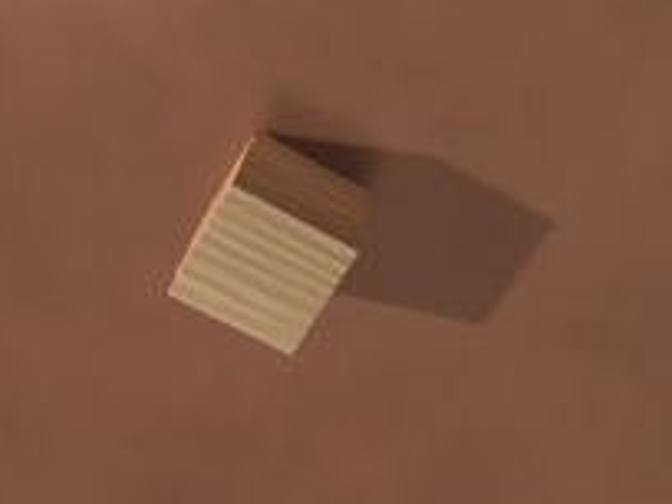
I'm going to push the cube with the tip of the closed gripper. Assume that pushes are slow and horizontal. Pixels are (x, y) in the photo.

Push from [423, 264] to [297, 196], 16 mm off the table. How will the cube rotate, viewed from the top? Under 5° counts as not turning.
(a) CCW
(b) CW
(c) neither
a
